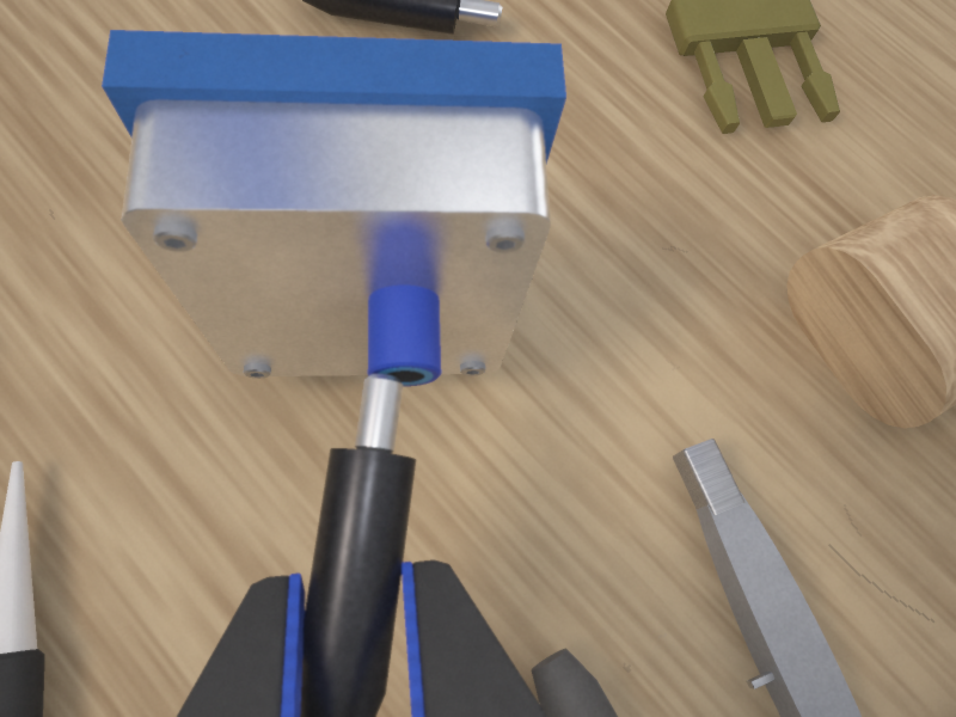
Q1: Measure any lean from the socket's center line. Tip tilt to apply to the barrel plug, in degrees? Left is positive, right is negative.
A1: +8°
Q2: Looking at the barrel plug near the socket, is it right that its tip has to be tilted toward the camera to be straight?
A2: No
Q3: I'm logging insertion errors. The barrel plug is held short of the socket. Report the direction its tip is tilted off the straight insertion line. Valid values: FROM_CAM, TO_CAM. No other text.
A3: TO_CAM
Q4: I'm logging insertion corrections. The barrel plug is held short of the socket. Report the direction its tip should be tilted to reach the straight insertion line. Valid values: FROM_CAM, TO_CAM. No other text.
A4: FROM_CAM
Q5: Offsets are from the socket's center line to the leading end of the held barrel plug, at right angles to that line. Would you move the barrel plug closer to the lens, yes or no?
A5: No
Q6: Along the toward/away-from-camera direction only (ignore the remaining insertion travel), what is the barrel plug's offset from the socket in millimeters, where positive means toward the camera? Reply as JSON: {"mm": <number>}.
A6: {"mm": 1.4}
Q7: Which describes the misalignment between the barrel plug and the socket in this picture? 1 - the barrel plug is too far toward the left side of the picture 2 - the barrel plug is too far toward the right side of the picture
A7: 1
